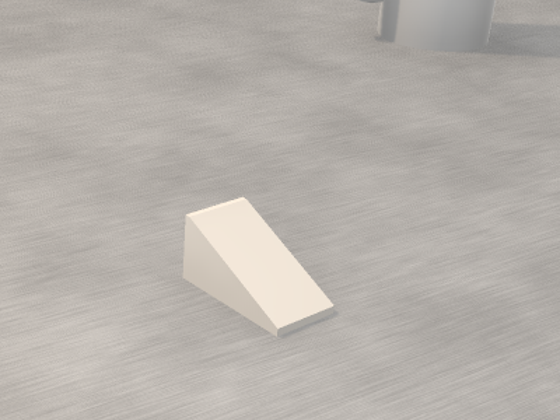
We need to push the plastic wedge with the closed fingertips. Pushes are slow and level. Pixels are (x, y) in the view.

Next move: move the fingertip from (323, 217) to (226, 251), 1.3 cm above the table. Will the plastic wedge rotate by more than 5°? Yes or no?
Yes
